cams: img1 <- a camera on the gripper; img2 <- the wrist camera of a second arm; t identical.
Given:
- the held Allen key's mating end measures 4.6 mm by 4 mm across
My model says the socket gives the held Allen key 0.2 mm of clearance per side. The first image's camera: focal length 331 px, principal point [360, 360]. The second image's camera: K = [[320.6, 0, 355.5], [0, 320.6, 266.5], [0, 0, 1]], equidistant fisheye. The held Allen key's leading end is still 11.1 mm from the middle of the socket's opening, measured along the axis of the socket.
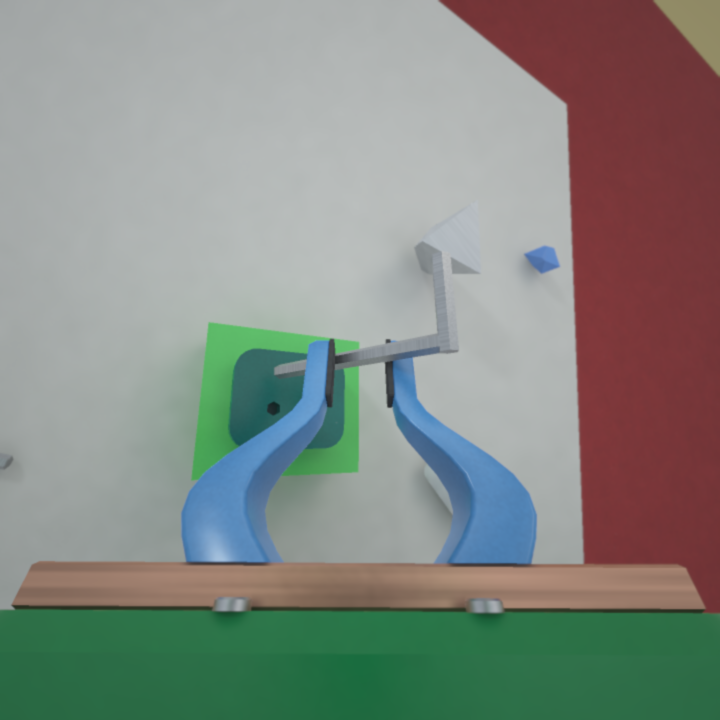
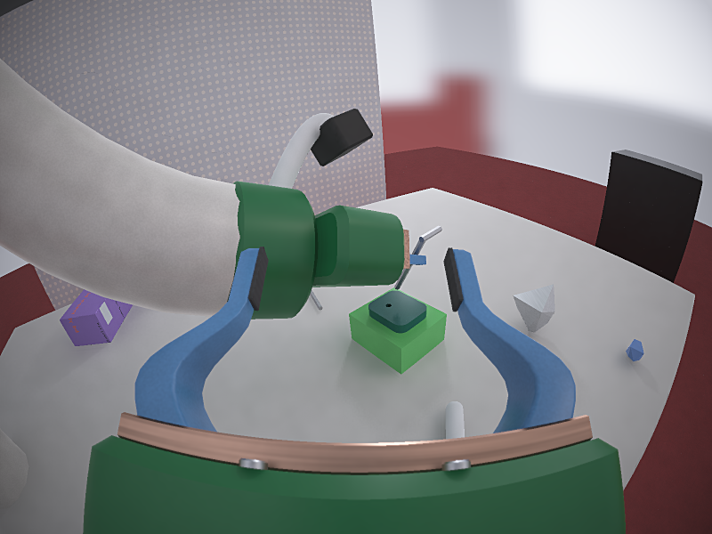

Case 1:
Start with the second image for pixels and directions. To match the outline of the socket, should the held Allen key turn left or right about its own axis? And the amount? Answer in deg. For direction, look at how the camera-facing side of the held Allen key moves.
3° left
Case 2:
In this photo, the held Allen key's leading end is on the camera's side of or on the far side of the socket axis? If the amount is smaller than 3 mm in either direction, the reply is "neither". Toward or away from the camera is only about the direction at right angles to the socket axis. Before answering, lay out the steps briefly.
Tip at [396, 287], socket at [388, 305]
Gap along the axis ≈ 11.1 mm
Pushed straight in, it lands at [397, 299]
Its miss has a component of 6.1 px away from the camera
Scale that way ≈ 0.72 px/mm
Offset = 6.1 / 0.72 = 8.5 mm
Final answer: far side
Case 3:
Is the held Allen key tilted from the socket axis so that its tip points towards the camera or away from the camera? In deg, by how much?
20° away
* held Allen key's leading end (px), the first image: [278, 372]
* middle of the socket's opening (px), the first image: [273, 408]
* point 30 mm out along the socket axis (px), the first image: [295, 401]
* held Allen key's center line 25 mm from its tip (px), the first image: [336, 361]
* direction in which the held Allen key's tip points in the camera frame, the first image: [-0.79, 0.14, 0.60]
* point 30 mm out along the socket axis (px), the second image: [387, 273]
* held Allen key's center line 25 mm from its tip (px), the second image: [407, 268]
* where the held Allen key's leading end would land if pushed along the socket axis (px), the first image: [272, 377]
